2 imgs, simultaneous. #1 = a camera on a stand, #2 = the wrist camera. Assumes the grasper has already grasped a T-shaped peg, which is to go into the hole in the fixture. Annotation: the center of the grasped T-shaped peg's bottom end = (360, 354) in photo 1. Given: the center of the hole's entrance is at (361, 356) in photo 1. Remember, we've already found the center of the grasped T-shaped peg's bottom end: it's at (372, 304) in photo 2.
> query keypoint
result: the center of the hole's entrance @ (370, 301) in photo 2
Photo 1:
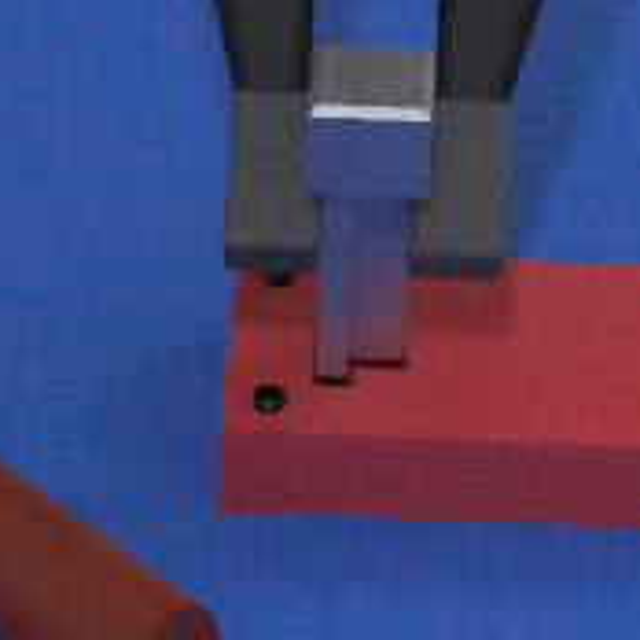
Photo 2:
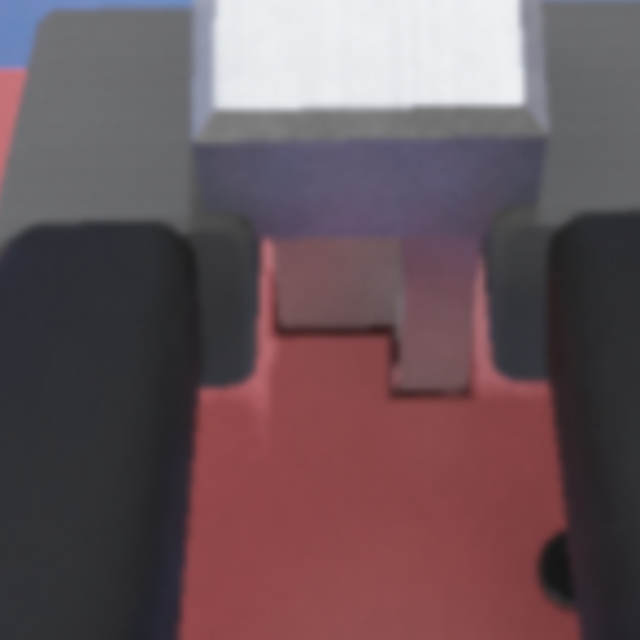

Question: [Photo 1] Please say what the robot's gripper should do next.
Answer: It's lined up and straight, so slide it straight in.
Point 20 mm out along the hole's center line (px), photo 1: (367, 220)
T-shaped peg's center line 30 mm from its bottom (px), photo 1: (369, 147)
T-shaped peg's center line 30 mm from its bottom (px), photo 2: (368, 74)
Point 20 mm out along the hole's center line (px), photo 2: (367, 159)
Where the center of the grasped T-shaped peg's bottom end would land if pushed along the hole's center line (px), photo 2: (372, 305)
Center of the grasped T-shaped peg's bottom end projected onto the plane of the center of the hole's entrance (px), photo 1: (360, 355)
